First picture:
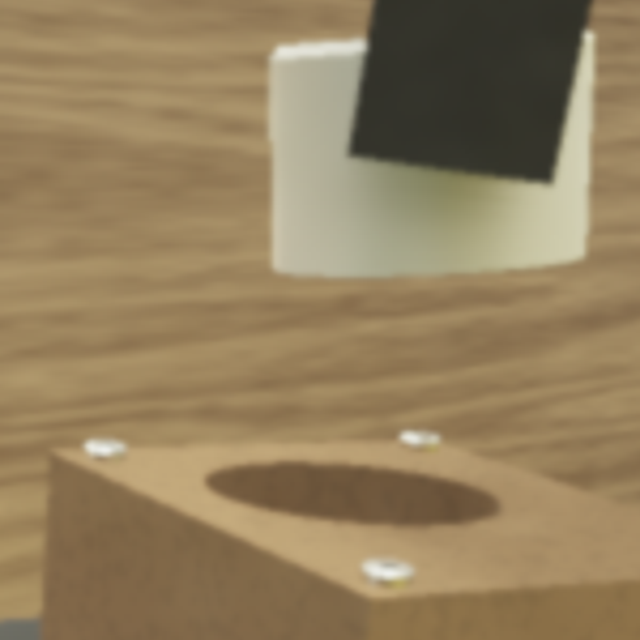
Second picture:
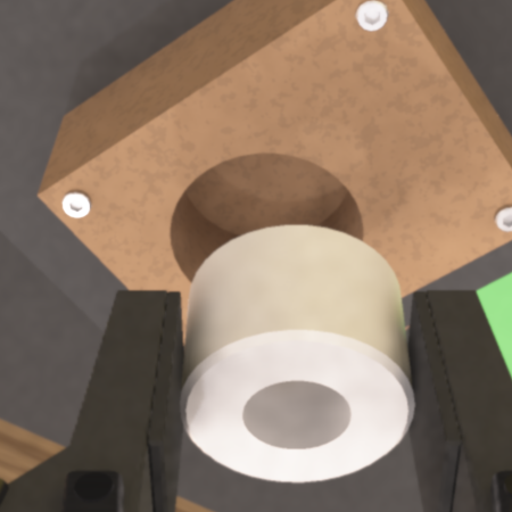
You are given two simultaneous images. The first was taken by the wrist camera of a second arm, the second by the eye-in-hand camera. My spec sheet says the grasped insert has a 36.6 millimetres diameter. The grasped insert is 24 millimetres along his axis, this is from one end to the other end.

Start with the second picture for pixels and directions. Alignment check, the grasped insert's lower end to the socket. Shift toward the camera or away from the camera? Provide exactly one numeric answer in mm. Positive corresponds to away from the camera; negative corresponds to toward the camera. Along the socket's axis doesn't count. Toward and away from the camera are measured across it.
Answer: 5.6

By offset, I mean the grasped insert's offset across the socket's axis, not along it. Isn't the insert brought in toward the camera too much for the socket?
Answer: Yes

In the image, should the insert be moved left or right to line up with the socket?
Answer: Left

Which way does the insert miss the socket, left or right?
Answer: right

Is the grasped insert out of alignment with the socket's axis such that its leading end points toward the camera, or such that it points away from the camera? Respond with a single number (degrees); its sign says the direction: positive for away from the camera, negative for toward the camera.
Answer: -7

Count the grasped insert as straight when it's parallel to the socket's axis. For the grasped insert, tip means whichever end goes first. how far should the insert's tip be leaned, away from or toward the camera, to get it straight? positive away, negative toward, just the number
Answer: +7°
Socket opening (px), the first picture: [352, 491]
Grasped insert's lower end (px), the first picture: [427, 261]
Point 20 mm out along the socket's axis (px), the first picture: [371, 330]
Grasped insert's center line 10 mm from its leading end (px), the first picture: [428, 171]
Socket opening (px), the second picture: [266, 237]
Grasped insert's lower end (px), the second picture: [294, 305]
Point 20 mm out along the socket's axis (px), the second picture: [266, 299]
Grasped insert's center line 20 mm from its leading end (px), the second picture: [296, 395]
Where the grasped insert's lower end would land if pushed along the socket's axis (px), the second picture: [291, 213]
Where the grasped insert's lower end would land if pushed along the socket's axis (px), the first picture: [396, 503]

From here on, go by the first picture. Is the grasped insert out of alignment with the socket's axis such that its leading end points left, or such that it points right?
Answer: Right

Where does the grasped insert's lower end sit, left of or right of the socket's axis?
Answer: Right
